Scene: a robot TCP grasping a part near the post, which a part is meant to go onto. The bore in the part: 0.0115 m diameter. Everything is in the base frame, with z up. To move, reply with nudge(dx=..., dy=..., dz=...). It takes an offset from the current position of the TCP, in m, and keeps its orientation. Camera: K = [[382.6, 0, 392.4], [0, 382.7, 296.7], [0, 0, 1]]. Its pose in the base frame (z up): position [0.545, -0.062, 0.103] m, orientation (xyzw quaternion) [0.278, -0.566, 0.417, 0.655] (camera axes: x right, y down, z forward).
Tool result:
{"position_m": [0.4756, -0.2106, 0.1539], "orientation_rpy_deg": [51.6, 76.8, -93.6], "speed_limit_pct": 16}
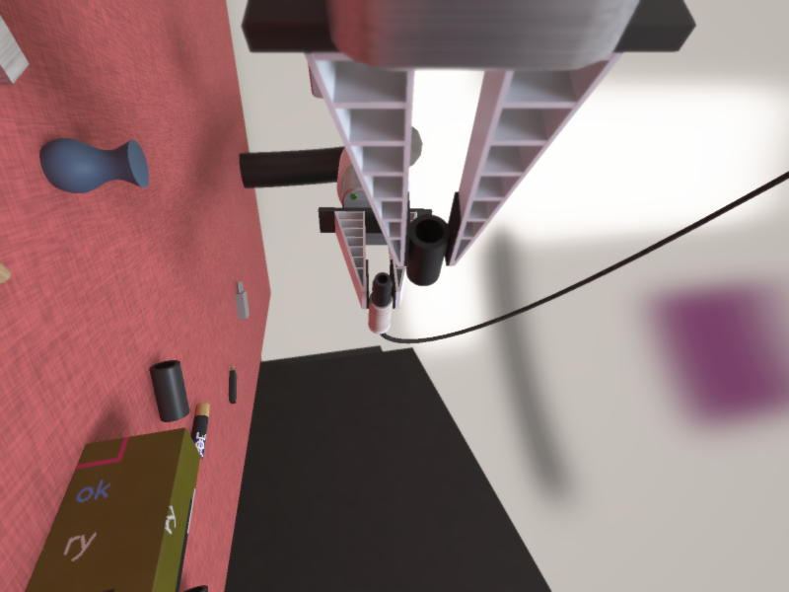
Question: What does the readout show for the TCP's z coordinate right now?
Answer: 0.1539
